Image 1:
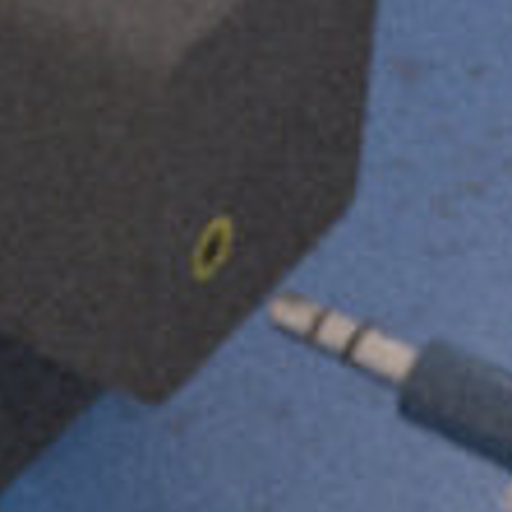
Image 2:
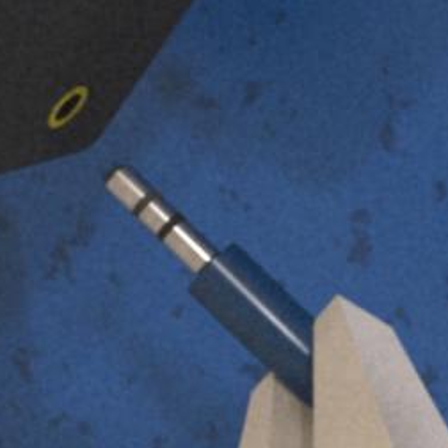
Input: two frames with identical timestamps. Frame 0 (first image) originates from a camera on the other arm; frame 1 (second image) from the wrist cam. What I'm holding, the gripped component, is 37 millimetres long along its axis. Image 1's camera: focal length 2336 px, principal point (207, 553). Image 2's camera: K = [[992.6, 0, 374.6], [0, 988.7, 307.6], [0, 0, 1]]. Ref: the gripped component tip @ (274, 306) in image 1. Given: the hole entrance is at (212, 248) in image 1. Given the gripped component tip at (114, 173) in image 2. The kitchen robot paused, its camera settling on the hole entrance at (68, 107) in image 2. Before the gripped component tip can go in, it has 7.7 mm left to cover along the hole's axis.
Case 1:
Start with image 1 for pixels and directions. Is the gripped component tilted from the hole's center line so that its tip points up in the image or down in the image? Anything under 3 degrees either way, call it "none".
none
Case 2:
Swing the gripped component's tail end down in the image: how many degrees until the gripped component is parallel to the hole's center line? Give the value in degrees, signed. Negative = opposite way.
-0.6
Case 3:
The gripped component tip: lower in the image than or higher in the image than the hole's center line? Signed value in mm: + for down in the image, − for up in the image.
2
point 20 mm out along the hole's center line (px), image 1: (419, 346)
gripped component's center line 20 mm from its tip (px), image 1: (484, 409)
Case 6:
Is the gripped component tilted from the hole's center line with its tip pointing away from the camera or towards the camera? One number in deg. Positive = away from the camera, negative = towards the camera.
2.4
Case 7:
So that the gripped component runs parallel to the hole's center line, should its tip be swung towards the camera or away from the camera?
towards
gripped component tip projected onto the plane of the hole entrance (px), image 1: (196, 268)
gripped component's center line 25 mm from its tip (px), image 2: (288, 340)
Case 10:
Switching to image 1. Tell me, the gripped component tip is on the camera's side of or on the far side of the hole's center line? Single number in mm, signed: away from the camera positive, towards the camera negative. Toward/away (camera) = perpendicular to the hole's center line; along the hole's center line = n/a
-1
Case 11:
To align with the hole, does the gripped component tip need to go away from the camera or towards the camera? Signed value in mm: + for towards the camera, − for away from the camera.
-1
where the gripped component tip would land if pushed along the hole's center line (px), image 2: (59, 123)
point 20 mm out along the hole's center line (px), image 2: (214, 236)
